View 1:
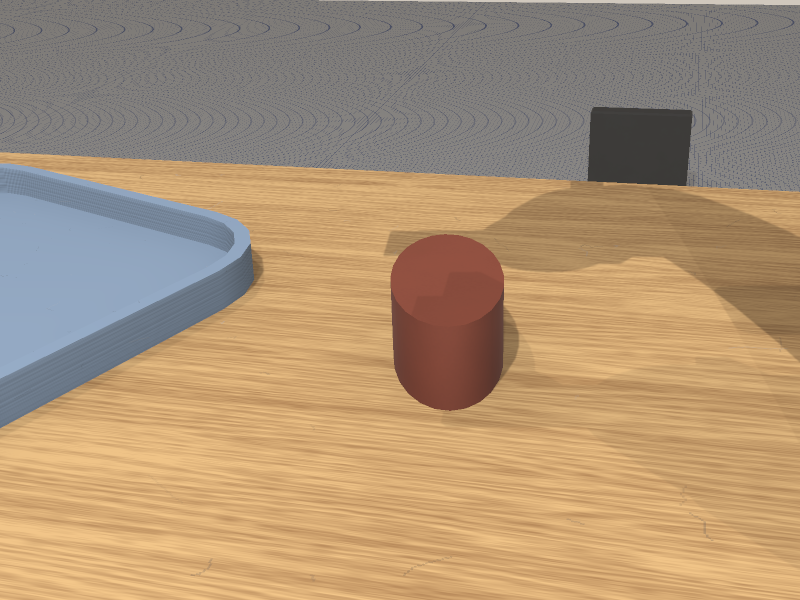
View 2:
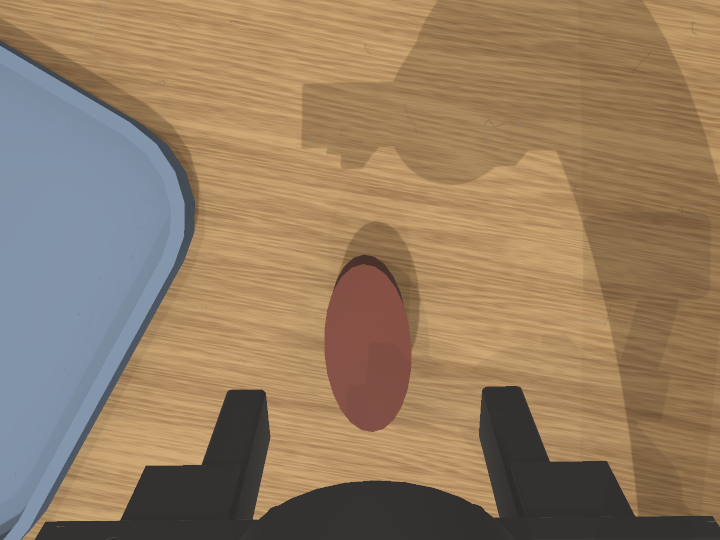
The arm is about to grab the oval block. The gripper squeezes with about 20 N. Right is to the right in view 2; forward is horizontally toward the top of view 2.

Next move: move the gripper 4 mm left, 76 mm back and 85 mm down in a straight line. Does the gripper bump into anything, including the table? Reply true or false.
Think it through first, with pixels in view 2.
Path of the gripper's tip: (373, 413) to (362, 504)
Height above the table: 135 mm to 49 mm
Nothing is in the way.
Answer: false
